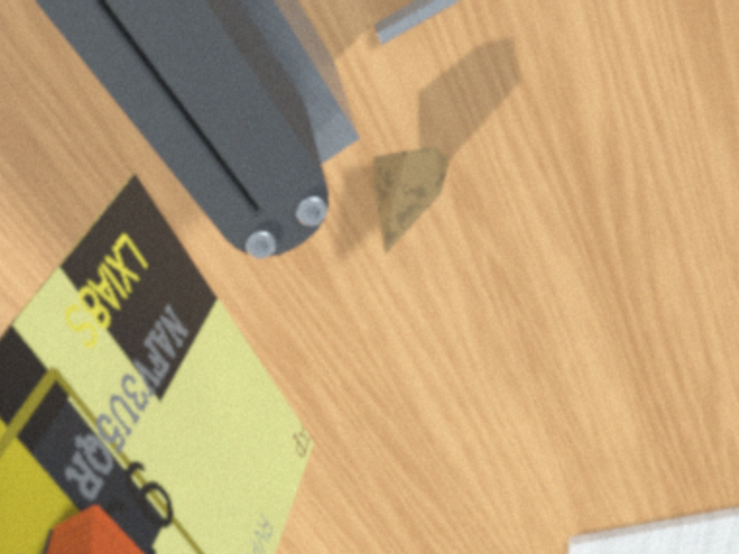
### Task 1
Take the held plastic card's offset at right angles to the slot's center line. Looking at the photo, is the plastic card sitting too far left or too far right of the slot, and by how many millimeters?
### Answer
Too far right, 6.1 mm

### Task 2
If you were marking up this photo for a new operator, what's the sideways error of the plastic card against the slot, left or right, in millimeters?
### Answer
Right, 6.1 mm

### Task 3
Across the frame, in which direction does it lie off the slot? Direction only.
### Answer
right

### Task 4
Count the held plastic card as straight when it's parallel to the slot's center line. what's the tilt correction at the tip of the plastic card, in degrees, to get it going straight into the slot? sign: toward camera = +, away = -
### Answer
+4°

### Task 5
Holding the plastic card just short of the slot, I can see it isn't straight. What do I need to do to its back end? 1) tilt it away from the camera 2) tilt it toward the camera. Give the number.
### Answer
1

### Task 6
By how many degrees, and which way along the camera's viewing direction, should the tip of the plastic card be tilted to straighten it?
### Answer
4° toward the camera

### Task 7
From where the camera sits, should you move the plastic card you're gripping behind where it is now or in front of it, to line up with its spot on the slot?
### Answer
In front

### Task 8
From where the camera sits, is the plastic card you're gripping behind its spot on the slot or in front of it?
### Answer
Behind

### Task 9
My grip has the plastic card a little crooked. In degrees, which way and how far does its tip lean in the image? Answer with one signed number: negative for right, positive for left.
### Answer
-19°

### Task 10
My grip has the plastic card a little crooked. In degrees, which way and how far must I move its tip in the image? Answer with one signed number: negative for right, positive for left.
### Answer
19°

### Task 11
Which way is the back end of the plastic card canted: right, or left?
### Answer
It's canted left.
